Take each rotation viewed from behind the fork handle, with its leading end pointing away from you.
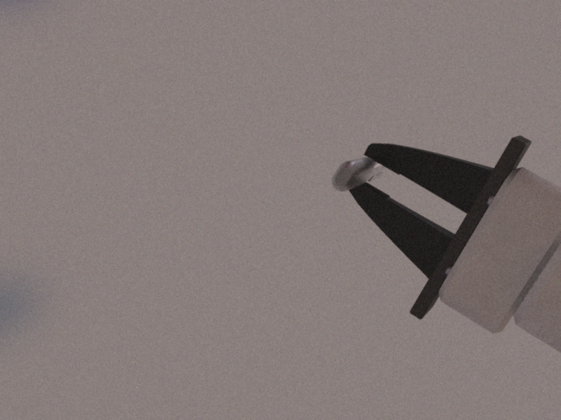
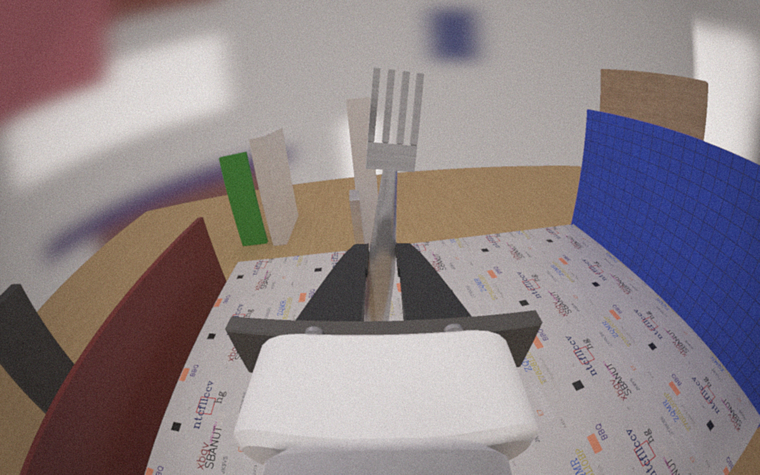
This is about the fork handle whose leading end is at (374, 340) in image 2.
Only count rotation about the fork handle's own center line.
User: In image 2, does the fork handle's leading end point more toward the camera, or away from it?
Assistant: away

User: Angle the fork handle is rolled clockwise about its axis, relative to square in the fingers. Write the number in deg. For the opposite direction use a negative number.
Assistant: -6

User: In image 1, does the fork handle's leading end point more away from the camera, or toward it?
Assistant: toward
